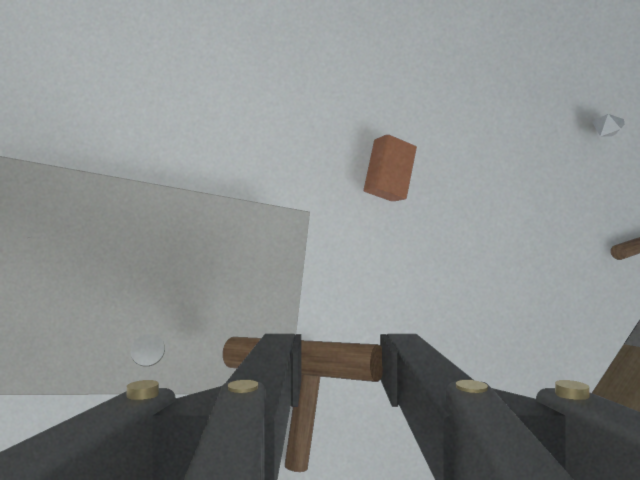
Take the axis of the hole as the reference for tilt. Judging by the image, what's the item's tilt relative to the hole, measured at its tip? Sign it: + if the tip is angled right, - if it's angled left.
-35°
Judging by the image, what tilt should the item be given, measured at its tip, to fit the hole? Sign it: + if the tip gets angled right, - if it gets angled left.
35°
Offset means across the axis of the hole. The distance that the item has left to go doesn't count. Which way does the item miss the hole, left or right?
right
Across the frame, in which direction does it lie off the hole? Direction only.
right
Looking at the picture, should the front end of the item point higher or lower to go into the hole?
higher
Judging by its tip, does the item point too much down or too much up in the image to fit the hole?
down
